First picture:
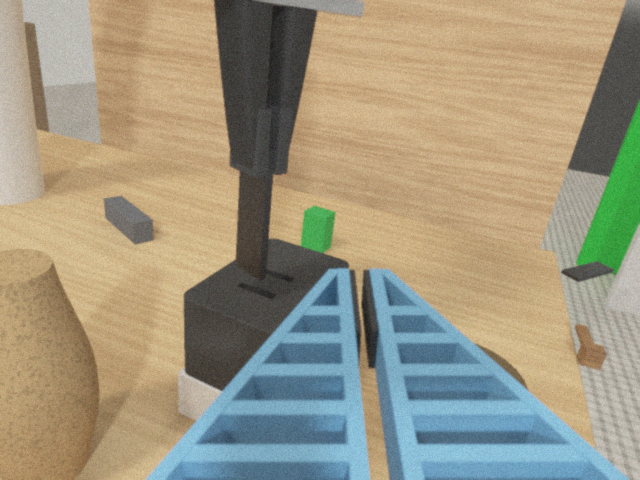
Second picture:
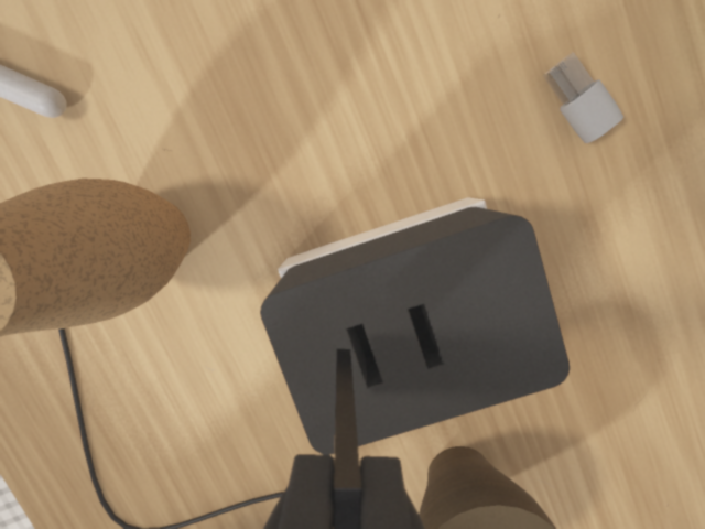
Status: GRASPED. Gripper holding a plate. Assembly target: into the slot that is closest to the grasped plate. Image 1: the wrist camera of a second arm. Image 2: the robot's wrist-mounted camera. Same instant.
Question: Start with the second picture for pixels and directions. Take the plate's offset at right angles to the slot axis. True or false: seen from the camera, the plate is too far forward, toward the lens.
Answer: False
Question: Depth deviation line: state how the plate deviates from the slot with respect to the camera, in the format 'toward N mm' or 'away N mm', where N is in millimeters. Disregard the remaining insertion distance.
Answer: away 2 mm
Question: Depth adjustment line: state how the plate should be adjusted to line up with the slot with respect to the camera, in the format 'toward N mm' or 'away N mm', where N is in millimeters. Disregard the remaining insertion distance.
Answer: toward 2 mm
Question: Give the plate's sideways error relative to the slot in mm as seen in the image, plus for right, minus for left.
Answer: -6 mm
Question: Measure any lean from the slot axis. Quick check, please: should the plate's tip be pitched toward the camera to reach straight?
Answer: Yes
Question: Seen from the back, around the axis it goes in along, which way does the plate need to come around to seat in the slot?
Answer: Counterclockwise
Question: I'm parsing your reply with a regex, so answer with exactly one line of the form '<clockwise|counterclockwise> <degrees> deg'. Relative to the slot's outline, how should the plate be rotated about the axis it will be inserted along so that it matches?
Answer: counterclockwise 20 deg
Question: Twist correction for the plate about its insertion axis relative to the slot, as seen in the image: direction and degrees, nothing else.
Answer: counterclockwise 20°
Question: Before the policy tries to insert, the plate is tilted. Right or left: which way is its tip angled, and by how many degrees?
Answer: Left, 2 degrees
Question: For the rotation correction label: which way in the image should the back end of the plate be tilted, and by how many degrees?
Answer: Left, 2°
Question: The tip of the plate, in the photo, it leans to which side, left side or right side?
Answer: left
